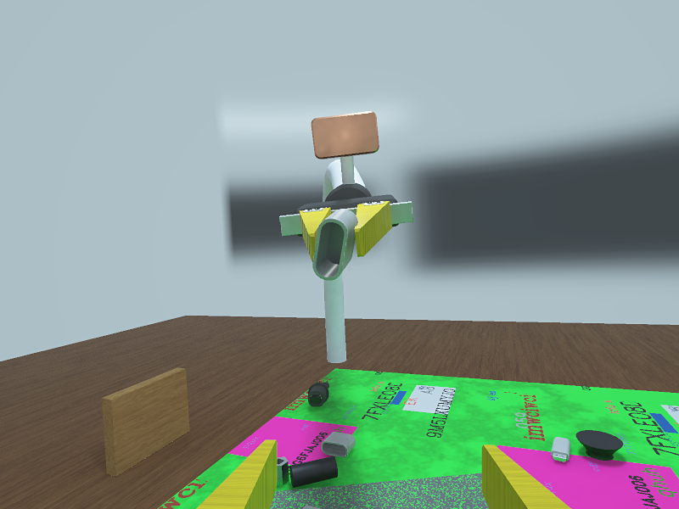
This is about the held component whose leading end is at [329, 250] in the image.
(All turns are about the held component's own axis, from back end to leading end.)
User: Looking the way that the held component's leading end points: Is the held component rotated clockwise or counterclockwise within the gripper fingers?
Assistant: Counterclockwise

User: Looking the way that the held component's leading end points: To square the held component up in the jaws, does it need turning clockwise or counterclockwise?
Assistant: Clockwise

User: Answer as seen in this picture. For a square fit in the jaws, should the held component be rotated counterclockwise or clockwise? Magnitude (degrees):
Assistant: 17° counterclockwise

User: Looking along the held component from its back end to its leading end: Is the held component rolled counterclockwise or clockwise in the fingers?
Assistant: Counterclockwise

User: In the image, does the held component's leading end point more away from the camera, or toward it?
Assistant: Toward
